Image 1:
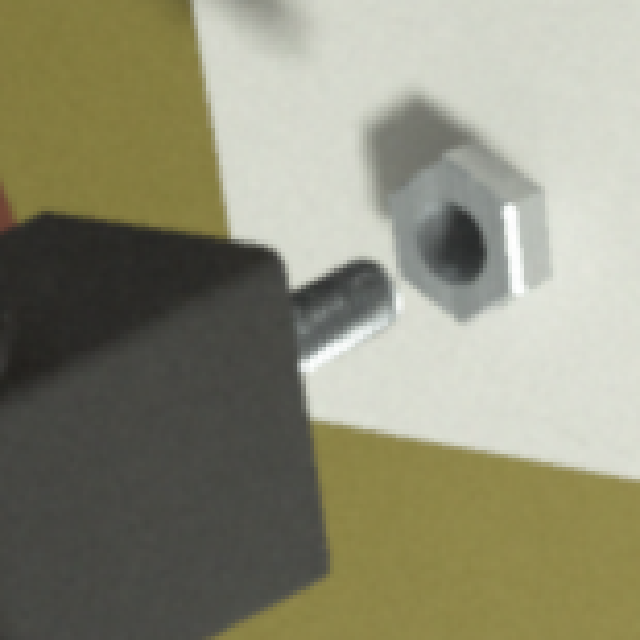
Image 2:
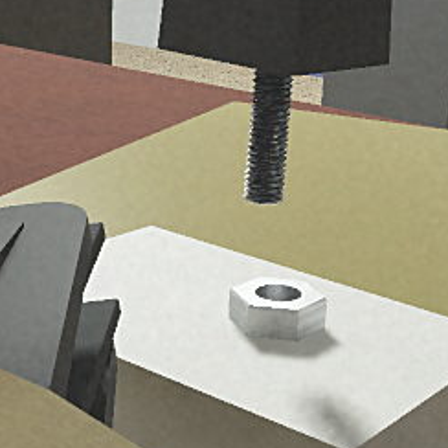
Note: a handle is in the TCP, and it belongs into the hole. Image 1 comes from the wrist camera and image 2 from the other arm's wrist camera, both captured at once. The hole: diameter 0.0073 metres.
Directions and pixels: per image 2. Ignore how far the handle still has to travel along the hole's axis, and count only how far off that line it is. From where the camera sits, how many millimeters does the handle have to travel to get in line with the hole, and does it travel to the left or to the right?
3.2 mm, to the right
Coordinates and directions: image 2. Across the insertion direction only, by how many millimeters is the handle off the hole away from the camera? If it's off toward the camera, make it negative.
+1.2 mm
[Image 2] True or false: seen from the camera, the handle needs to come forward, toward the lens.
True
